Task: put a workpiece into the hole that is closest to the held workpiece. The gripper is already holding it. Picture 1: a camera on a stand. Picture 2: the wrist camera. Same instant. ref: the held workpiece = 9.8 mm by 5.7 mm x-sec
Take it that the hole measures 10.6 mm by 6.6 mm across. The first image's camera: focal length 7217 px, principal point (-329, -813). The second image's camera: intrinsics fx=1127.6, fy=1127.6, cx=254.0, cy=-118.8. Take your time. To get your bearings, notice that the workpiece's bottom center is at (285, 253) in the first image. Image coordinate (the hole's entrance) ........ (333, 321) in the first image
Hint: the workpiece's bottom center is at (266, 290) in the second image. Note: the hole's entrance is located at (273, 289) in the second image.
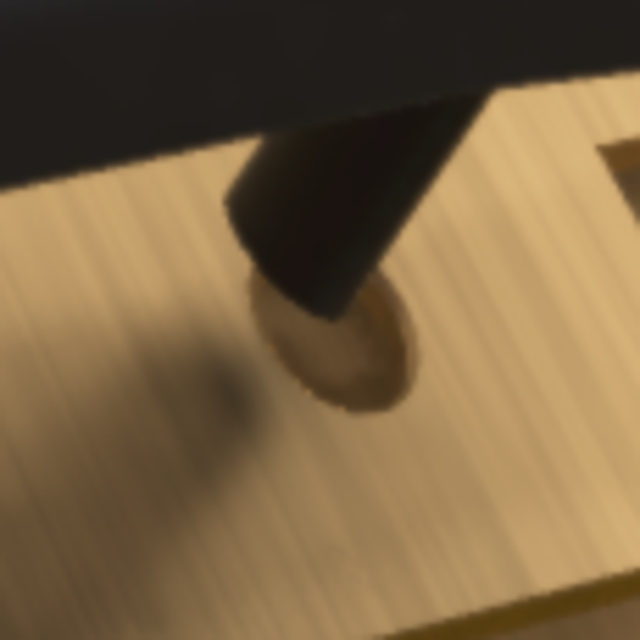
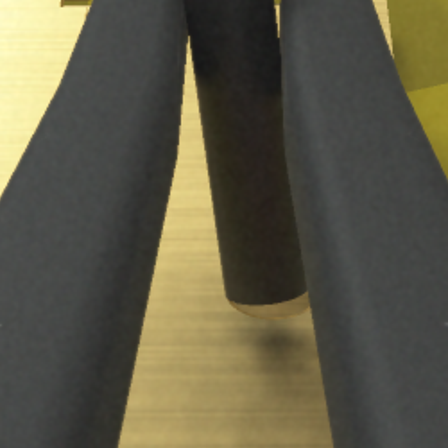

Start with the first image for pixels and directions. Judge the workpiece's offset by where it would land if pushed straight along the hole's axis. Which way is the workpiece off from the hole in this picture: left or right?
left
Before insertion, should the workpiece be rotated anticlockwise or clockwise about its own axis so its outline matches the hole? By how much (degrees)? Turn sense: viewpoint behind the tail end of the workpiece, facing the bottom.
0 deg
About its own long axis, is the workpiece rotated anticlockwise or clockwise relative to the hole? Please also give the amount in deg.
0 deg
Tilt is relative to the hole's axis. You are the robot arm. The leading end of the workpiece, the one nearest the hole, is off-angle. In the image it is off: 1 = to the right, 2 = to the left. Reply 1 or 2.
2
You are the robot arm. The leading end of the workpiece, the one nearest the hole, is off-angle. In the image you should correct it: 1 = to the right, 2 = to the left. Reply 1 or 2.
1
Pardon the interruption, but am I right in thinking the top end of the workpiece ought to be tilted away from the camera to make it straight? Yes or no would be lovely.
No
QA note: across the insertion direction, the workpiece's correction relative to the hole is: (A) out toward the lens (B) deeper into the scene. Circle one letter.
B
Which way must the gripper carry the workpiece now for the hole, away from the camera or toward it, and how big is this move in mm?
Away from the camera, 0.8 mm.
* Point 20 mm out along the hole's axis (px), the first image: (384, 58)
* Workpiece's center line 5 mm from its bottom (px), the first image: (336, 176)
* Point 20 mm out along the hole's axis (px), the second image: (275, 198)
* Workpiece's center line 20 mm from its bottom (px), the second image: (246, 131)
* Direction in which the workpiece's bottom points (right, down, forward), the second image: [0.12, 0.97, 0.23]
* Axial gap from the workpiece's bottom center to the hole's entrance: 5.4 mm
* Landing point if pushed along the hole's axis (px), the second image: (266, 312)
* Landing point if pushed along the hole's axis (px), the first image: (272, 321)
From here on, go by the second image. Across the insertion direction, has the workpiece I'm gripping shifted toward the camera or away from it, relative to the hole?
It has shifted toward the camera.
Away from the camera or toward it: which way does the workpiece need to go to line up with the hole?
away
